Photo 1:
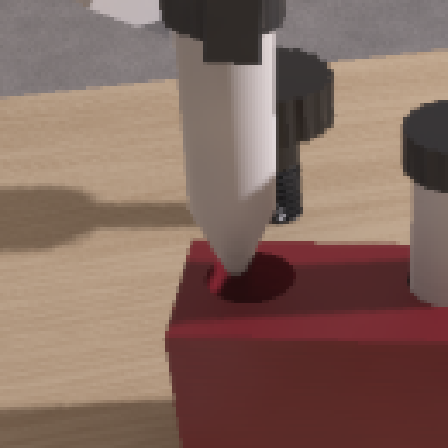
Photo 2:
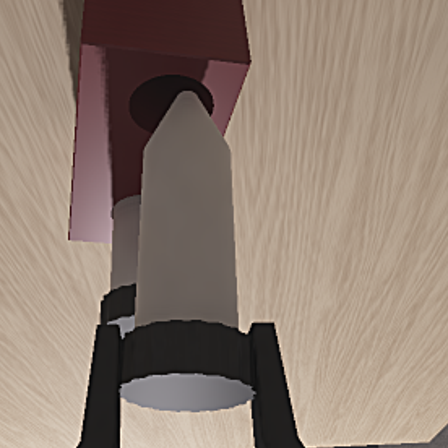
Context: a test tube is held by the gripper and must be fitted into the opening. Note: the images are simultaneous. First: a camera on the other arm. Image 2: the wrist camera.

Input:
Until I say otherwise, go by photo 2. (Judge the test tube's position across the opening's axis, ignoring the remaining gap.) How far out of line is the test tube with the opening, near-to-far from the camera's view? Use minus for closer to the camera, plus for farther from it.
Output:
-3.1 mm
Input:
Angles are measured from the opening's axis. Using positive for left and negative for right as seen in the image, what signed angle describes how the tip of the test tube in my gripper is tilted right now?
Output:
-2°
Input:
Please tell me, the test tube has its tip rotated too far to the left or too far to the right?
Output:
Too far to the right.
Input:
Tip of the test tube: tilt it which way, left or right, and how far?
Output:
2° to the left
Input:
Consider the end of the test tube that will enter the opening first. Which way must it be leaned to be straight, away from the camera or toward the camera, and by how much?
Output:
Away from the camera, 2°
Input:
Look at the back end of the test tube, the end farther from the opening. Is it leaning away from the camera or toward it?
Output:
Away
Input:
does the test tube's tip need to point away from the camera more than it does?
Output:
yes
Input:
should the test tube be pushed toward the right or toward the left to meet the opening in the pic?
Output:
toward the left
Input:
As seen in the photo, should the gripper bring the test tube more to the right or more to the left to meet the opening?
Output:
It should bring it more to the left.
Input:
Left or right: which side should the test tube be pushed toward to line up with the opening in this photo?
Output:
left
